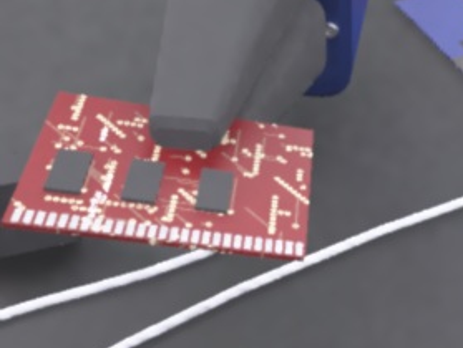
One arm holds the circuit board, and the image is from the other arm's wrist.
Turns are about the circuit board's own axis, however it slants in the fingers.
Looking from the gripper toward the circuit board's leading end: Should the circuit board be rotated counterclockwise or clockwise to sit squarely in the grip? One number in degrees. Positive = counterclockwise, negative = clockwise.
-10
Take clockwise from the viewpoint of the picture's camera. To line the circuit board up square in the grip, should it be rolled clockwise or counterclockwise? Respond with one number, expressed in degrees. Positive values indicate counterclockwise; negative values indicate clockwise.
+10
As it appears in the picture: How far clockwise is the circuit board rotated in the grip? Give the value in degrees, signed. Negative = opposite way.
+10
